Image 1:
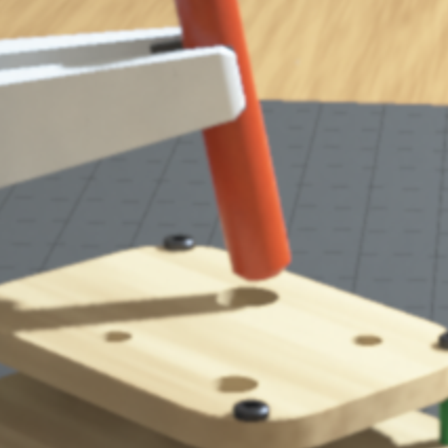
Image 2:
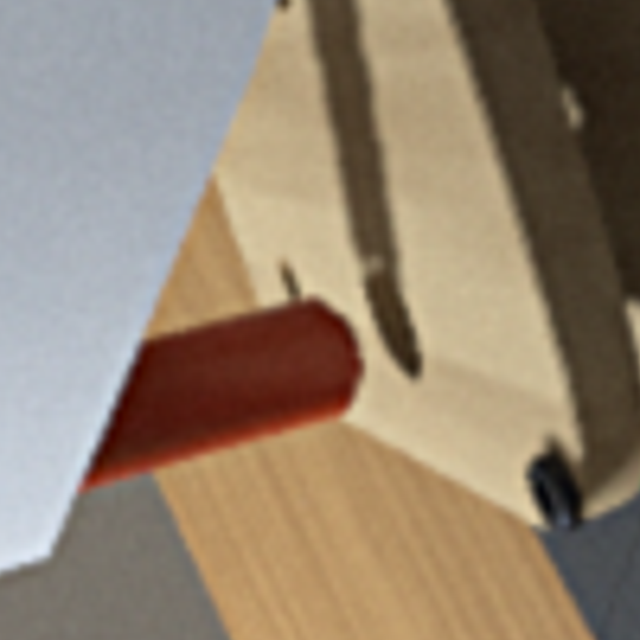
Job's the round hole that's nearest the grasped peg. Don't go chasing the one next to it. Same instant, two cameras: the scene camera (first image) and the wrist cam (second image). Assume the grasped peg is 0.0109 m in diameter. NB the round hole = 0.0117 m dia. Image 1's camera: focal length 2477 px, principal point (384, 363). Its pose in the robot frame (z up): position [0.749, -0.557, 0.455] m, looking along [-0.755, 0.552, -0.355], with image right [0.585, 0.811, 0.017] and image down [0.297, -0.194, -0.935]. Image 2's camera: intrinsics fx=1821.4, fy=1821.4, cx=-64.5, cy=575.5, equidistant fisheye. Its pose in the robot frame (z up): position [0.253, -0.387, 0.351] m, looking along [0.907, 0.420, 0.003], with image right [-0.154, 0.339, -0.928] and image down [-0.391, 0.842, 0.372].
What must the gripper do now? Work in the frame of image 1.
Tilt the grasped peg's rear end 11° right, pivoting on its tip. Shift the grasped peg 2.8 mm left. Then guide it straight in.
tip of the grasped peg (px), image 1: (262, 274)
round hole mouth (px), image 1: (247, 297)
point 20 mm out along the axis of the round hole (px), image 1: (246, 190)
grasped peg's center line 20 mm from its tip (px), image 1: (240, 168)
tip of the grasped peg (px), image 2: (344, 350)
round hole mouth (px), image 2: (390, 316)
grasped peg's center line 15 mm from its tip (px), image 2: (188, 393)
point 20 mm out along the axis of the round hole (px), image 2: (179, 400)
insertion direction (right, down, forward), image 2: [0.93, -0.37, 0.00]
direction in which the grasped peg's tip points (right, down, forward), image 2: [0.95, -0.28, 0.17]
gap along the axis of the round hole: 4.3 mm
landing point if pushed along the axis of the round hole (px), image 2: (388, 333)
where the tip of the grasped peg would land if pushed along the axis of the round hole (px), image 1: (262, 297)

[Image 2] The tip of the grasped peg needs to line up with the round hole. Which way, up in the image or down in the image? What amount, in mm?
up, 1.3 mm

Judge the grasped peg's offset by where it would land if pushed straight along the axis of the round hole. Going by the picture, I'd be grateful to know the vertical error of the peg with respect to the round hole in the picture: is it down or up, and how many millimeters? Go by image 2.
Down, 1.3 mm
